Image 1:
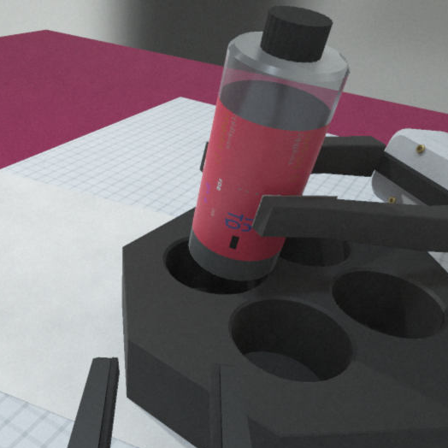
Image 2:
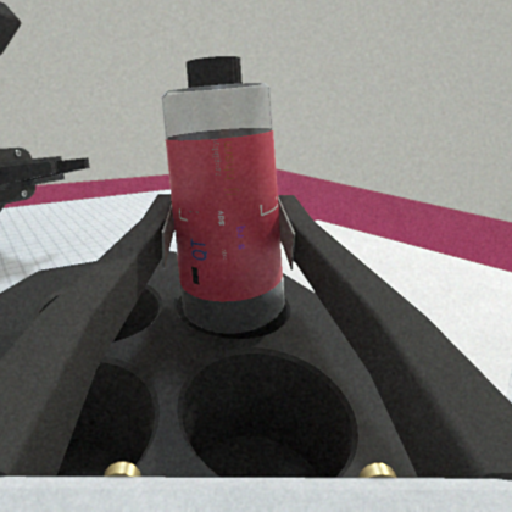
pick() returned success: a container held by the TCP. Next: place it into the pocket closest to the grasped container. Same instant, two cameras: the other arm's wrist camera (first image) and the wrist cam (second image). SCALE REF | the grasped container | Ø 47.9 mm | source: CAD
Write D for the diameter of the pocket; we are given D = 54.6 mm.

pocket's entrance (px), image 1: [215, 261]
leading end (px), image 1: [231, 252]
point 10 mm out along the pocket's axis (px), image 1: [218, 246]
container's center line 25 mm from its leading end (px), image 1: [242, 214]
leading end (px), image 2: [233, 304]
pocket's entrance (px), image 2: [232, 302]
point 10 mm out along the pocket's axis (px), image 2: [233, 283]
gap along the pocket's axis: 4.2 mm
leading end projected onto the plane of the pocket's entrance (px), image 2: [233, 312]
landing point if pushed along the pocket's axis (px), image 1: [230, 259]
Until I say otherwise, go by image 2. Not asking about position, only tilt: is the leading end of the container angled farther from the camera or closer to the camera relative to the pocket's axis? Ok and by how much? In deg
1 degree farther
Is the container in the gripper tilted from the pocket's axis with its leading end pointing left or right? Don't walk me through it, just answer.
right
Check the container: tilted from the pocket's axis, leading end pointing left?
no
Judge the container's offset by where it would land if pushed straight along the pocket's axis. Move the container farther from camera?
Yes
